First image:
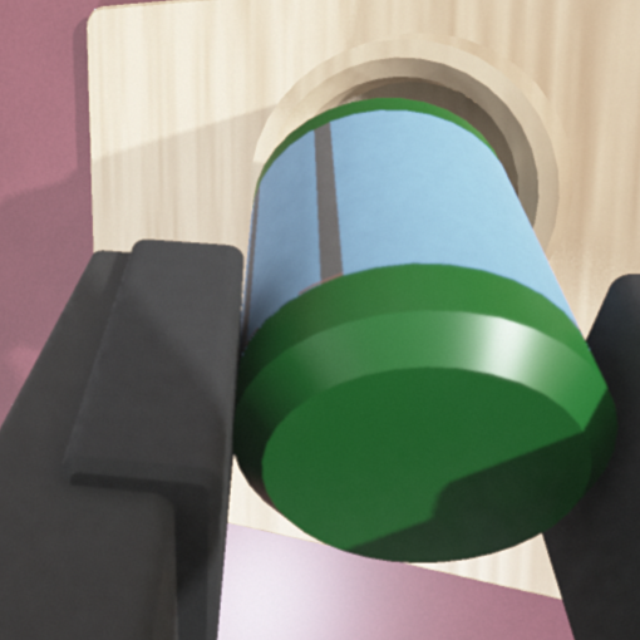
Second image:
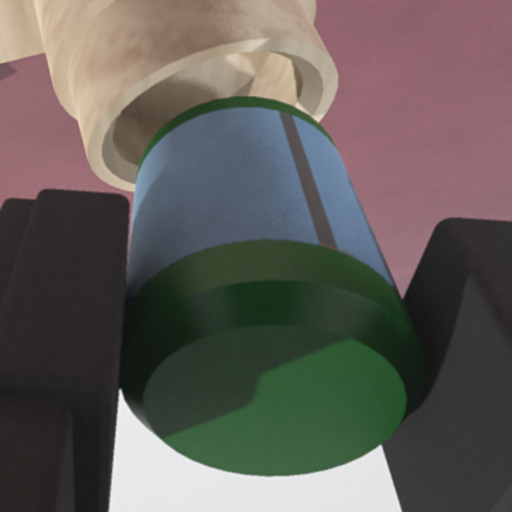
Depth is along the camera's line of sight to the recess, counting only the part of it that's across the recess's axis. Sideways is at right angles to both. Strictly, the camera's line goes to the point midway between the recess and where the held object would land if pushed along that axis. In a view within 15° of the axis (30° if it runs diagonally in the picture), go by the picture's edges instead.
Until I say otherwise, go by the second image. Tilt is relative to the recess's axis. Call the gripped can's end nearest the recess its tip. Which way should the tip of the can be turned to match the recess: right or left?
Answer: Left
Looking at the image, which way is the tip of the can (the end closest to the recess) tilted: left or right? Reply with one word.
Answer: right
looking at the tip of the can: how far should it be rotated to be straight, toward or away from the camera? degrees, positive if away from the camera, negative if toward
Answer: -31°
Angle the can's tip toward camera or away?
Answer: toward
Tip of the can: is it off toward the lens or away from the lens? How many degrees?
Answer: Away from the lens, 31°
